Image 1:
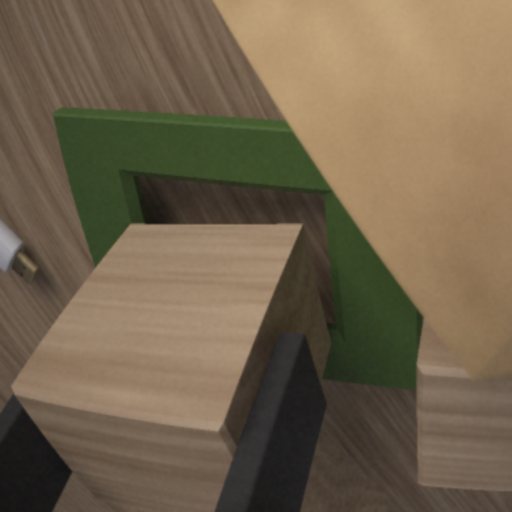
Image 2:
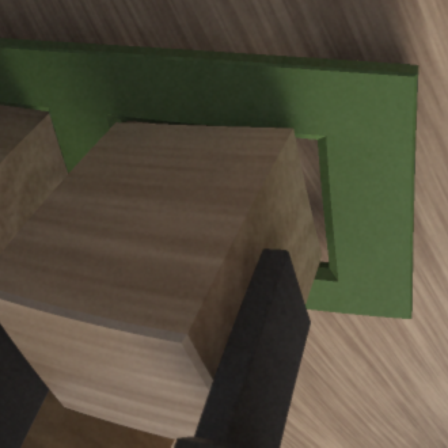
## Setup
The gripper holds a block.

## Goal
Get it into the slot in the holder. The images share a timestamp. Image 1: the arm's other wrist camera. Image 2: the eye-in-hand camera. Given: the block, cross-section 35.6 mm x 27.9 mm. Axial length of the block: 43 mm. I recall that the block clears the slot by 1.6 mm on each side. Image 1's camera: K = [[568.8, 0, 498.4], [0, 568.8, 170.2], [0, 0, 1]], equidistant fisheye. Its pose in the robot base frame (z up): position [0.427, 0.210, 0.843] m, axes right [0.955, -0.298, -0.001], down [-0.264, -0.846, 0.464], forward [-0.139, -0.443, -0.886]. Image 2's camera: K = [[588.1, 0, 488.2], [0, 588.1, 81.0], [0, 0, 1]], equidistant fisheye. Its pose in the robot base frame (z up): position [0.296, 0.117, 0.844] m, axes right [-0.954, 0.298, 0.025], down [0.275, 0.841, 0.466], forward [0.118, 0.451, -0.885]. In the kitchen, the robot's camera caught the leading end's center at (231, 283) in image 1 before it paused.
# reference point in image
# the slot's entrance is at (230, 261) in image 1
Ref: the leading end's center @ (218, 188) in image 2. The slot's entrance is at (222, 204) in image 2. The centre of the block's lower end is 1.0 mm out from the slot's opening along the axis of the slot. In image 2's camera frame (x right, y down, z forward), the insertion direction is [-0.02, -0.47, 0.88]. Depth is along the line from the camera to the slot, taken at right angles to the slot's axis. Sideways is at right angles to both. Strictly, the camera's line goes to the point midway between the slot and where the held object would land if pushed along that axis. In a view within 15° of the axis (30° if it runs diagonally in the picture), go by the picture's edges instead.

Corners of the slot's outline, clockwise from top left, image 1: (128, 179), (321, 200), (334, 335), (164, 308)
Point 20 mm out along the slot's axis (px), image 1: (187, 334)
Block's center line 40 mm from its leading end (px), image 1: (152, 454)
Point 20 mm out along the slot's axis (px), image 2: (185, 280)
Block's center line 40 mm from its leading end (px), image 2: (119, 363)
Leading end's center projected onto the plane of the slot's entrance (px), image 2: (220, 185)
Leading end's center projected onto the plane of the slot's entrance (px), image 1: (233, 280)
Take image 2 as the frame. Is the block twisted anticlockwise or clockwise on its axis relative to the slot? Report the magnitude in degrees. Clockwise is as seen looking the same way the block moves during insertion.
Anticlockwise, 6°
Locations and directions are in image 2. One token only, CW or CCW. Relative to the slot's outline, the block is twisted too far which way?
CCW
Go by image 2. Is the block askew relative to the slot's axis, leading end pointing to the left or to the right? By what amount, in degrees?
Right, 2°
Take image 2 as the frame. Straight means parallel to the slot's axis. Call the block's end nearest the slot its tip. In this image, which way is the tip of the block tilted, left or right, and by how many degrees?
Right, 2 degrees
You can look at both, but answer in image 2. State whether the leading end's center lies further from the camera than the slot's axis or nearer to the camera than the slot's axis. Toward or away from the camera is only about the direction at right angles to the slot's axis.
Nearer
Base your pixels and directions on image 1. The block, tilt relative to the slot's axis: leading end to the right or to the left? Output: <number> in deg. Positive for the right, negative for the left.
-2
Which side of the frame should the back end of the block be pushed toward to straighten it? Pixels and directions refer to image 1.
Left
